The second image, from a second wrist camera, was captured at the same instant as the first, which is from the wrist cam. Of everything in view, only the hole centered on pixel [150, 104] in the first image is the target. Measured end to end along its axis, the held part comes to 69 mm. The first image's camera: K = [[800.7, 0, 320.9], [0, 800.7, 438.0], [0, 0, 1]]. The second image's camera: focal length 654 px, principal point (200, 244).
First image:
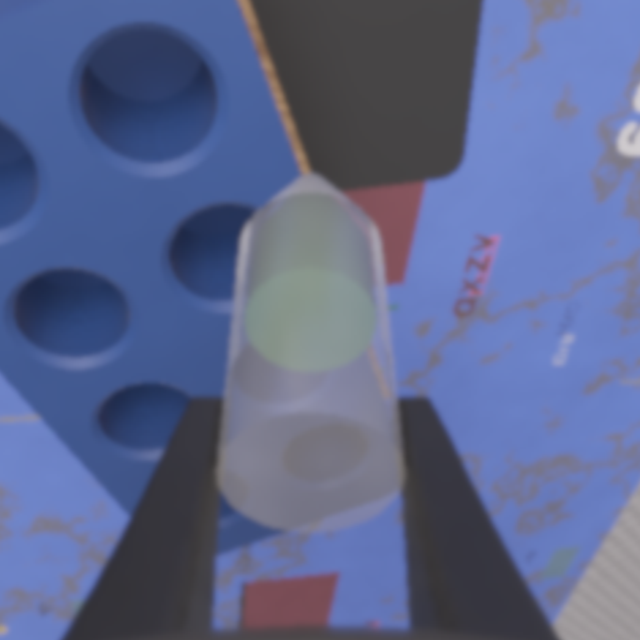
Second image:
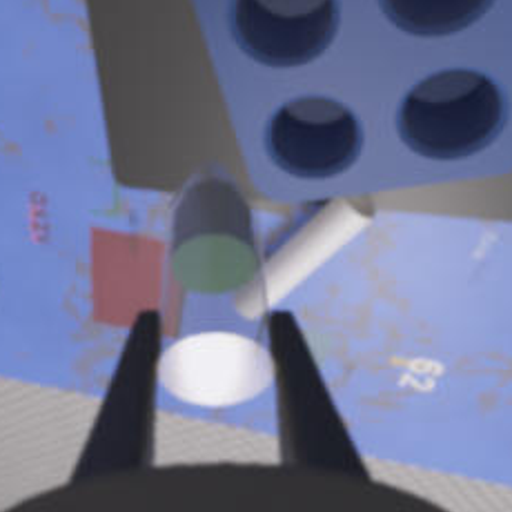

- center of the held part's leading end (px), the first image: (310, 188)
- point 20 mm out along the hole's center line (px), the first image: (156, 155)
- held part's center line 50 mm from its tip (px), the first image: (310, 375)
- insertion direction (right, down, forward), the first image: [-0.19, -0.73, 0.66]
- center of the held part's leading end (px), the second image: (211, 168)
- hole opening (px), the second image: (312, 138)
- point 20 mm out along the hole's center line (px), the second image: (308, 177)
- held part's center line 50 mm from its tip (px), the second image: (214, 302)
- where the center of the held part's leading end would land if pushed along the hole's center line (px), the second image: (226, 116)
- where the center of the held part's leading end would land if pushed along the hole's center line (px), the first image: (286, 118)

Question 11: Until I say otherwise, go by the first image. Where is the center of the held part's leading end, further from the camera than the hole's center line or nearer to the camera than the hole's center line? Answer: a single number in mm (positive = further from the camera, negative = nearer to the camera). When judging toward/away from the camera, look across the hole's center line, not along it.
+8.8

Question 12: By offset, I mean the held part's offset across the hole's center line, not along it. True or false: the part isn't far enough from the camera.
False

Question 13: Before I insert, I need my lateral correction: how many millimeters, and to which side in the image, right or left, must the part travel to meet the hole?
25.9 mm, left

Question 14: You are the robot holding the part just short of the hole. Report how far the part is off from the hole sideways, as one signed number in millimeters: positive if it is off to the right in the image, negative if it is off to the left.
+25.9 mm

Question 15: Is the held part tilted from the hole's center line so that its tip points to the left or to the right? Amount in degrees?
right, 10°

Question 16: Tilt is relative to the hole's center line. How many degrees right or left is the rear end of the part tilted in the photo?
10° left.

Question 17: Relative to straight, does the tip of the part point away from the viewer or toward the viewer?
away

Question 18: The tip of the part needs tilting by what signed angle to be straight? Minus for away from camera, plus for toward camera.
+2°
